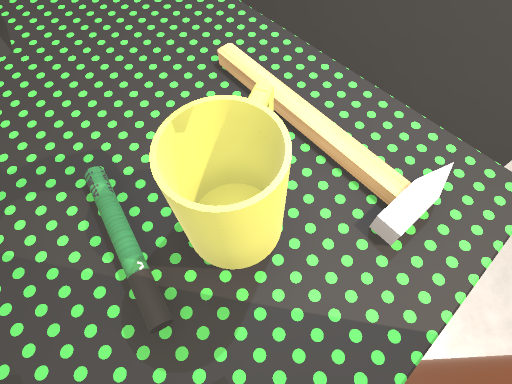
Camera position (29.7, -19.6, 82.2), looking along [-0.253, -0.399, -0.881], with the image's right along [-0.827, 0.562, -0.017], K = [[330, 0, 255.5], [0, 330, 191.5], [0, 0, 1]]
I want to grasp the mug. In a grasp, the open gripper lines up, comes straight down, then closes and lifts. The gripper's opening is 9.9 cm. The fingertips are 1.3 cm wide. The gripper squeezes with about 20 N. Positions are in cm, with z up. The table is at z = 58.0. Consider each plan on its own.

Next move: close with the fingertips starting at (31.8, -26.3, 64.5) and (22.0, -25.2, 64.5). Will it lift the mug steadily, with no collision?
No

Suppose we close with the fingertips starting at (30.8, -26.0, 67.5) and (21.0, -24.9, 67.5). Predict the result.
It slips out as the fingers close.

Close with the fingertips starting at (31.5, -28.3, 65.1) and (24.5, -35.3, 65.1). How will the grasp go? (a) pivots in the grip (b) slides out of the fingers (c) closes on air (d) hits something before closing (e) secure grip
b

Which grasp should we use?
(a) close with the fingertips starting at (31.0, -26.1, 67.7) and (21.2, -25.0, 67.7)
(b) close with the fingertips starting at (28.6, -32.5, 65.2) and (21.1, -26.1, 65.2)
(b)

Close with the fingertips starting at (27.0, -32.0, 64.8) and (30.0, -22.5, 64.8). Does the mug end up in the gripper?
No.
